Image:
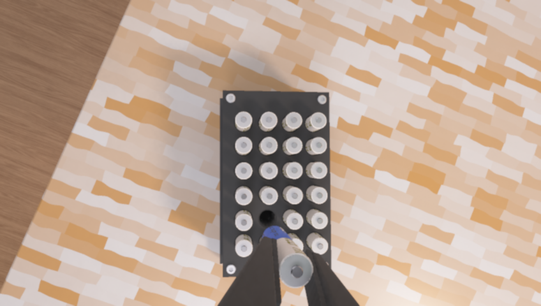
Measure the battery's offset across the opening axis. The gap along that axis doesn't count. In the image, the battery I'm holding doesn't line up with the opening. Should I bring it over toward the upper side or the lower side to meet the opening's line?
lower
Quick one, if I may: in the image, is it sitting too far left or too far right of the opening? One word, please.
left
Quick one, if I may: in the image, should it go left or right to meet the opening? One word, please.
right
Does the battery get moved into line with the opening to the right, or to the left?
right
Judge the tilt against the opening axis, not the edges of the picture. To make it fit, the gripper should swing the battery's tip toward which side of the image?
Right
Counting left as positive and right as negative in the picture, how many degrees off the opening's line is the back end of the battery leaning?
-2°
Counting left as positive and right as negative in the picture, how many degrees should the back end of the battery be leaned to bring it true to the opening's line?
2°
